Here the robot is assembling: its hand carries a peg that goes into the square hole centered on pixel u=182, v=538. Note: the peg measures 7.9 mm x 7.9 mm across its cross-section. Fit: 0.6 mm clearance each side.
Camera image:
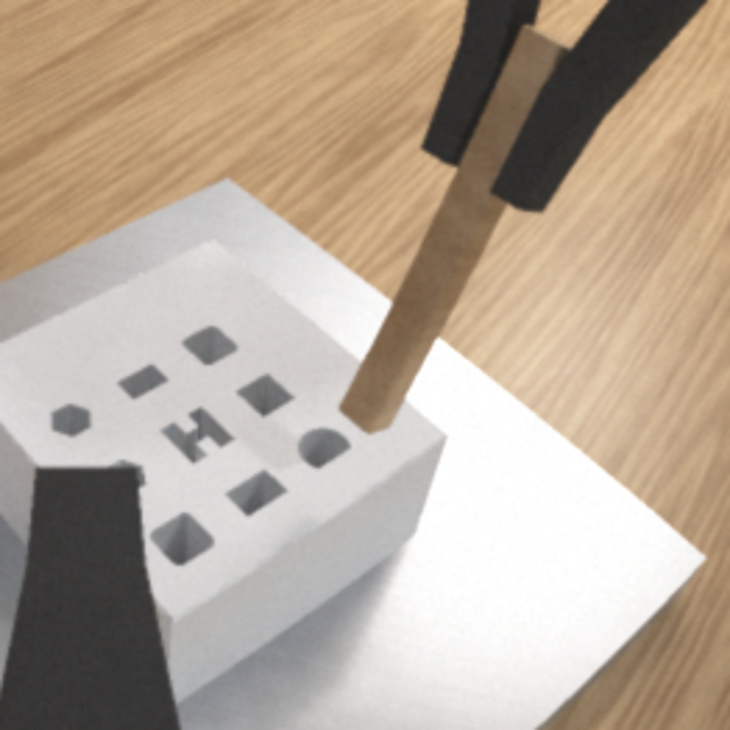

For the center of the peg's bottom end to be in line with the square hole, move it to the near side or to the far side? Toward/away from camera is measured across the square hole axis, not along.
near side
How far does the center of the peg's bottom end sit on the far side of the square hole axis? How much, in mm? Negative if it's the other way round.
21.3
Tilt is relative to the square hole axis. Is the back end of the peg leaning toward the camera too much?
No
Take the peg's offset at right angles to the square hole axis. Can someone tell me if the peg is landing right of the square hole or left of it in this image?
It's landing right of it.
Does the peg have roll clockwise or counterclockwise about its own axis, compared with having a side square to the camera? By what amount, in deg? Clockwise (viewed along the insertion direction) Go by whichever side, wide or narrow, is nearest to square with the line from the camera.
clockwise, 24.0 degrees
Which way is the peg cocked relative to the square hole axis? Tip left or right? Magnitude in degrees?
left, 15.3 degrees
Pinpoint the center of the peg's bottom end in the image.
[364, 417]
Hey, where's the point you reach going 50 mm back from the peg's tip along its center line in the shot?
[491, 167]
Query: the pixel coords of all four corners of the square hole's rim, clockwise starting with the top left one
[145, 534], [186, 509], [218, 543], [177, 569]
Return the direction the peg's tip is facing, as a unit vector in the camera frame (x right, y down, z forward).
[-0.31, 0.83, 0.47]
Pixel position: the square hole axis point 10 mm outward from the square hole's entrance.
[184, 504]
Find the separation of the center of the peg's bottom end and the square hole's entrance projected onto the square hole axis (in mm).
15.0 mm
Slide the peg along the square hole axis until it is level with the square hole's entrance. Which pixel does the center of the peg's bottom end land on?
[351, 471]
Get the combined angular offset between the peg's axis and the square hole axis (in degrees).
23.6 degrees
